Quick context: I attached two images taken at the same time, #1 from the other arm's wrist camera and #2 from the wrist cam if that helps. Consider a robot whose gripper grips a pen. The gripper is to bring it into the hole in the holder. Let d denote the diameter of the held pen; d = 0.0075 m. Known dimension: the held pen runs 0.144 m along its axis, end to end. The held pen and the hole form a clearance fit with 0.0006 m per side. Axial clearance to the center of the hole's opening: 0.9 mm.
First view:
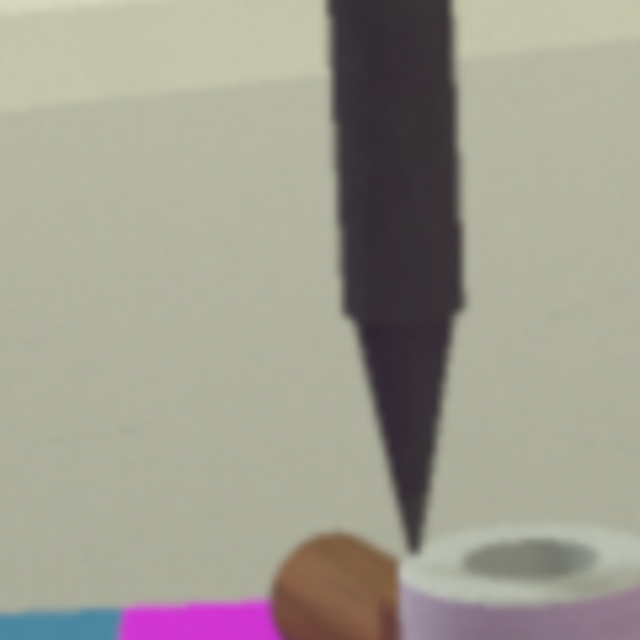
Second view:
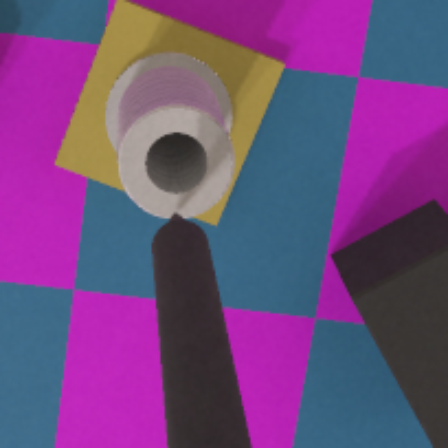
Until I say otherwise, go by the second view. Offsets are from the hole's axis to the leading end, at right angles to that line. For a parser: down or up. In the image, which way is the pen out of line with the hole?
down
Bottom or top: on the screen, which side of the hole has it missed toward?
bottom
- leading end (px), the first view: (414, 554)
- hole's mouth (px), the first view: (530, 559)
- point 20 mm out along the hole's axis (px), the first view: (519, 240)
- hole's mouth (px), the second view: (176, 163)
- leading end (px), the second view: (175, 215)
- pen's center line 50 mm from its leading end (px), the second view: (194, 342)
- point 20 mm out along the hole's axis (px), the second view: (182, 201)
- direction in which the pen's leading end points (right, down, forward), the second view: [0.00, -0.32, 0.95]
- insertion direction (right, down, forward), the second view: [0.00, -0.32, 0.95]
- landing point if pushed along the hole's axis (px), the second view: (175, 213)
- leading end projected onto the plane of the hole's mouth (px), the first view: (415, 568)
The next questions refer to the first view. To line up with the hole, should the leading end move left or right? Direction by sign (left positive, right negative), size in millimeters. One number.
-7.2
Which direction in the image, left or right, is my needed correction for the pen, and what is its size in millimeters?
Right, 7.2 mm
